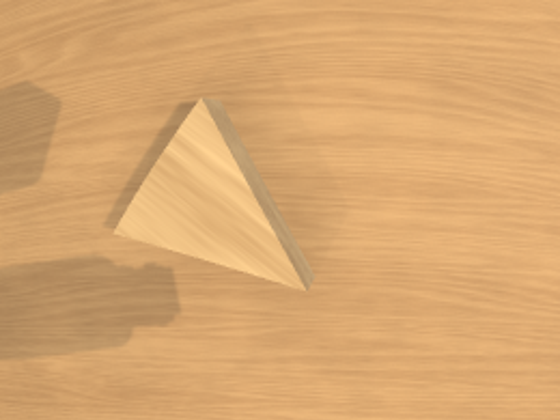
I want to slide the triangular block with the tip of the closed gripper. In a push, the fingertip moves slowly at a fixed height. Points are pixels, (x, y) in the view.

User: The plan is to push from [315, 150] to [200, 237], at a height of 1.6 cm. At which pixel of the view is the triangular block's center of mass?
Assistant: [211, 203]

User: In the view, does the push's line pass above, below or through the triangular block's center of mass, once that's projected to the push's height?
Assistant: Below it

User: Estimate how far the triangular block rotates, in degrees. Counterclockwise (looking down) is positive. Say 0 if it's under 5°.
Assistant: -33
